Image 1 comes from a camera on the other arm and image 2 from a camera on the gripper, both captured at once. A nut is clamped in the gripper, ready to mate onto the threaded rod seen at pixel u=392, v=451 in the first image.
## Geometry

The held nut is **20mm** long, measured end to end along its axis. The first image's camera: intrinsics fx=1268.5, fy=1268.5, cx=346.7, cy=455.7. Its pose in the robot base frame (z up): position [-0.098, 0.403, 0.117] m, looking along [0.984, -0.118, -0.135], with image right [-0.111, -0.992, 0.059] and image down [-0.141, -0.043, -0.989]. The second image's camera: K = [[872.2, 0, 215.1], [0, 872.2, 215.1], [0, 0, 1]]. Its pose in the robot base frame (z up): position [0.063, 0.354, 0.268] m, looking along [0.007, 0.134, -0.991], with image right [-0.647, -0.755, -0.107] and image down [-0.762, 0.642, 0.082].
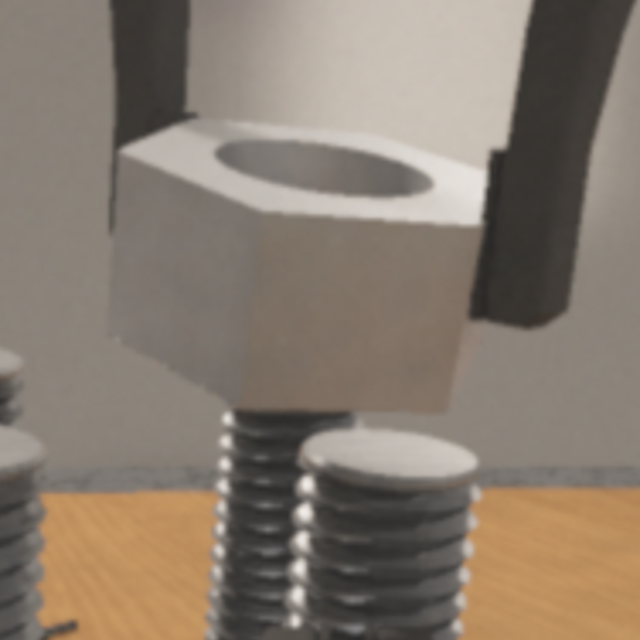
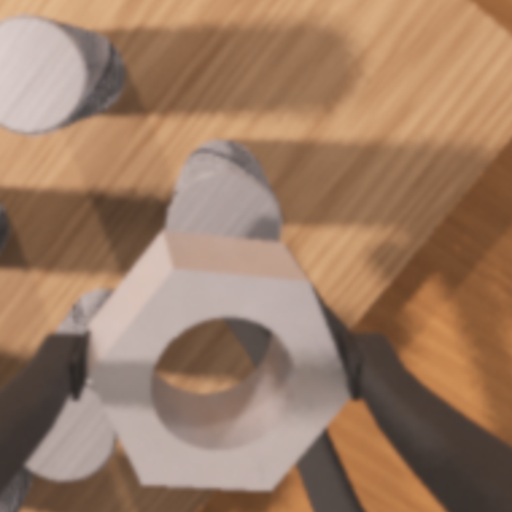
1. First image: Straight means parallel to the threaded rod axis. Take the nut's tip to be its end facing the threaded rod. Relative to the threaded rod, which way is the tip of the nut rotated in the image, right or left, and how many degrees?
Left, 3 degrees

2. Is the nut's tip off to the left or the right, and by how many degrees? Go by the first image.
The left, 3°

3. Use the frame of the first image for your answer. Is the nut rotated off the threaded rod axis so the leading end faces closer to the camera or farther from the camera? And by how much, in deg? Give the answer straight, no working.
10° farther

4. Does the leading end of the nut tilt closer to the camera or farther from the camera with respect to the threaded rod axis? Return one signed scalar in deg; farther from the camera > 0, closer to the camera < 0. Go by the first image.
10

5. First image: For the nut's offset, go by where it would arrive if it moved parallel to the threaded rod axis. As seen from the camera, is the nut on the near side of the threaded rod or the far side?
near

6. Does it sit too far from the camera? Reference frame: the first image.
No.
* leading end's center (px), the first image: (301, 342)
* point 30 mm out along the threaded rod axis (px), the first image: (418, 214)
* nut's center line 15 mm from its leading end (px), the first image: (318, 215)
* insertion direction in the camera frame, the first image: [-0.10, 0.96, 0.26]
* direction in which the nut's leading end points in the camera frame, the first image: [-0.14, 0.89, 0.43]
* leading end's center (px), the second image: (208, 334)
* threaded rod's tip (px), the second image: (224, 227)
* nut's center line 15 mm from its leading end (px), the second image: (219, 370)
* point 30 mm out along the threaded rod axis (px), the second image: (226, 259)
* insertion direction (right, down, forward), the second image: [0.00, -0.17, 0.99]
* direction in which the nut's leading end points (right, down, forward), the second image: [-0.14, -0.28, 0.95]
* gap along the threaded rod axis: 15.2 mm
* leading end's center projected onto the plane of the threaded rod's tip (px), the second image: (208, 311)
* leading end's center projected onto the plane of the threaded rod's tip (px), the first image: (289, 468)

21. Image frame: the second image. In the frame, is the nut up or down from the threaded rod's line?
It's down from the line in the frame.
